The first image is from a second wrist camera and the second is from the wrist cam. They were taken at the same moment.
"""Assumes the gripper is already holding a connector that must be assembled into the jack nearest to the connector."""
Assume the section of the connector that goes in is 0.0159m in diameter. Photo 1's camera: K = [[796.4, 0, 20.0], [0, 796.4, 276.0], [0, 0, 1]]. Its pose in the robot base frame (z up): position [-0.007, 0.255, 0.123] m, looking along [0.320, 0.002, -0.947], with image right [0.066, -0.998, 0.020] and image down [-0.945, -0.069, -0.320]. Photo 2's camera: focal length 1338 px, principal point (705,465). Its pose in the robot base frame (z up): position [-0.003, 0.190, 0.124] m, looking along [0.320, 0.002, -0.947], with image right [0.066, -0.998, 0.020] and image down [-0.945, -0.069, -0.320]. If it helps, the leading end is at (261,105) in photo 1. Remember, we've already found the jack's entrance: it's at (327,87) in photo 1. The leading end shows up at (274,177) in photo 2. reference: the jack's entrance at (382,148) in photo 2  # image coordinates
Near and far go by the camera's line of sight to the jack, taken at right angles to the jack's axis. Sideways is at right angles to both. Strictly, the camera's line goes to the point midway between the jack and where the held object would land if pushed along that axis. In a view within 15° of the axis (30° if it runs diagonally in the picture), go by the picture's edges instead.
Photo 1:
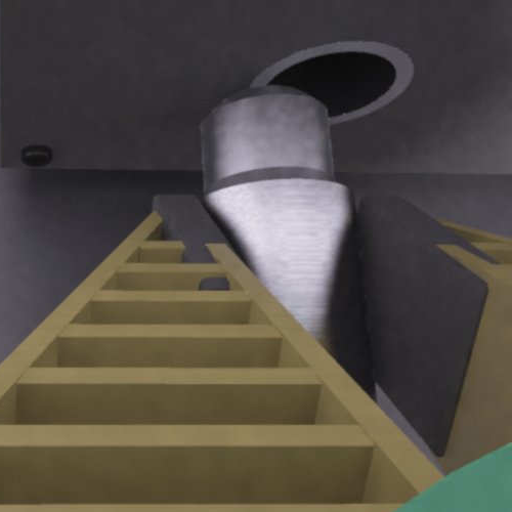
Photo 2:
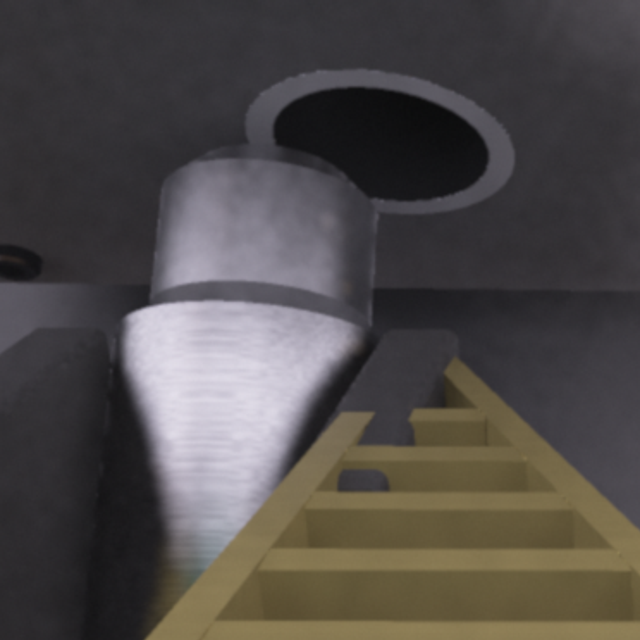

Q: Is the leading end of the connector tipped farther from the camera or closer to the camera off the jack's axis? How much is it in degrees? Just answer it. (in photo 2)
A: 4 degrees closer

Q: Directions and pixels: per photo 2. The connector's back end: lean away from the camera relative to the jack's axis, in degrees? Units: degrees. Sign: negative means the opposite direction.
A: 4

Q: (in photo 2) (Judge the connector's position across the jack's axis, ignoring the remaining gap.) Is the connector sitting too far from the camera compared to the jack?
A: Yes

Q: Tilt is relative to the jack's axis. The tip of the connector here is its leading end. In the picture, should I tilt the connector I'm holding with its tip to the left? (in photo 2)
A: No

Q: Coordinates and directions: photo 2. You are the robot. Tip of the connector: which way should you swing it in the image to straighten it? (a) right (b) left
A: a
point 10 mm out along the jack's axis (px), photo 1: (337,157)
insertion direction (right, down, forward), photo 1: [0.00, -0.95, 0.32]
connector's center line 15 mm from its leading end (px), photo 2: (259,362)
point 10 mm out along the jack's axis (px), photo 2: (372,264)
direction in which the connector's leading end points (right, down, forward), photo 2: [0.00, -0.97, 0.24]
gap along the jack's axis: 2.0 mm
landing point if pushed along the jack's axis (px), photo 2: (277,155)
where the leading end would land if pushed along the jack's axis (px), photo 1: (259,92)

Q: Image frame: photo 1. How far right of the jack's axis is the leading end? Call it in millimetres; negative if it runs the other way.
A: -8.3
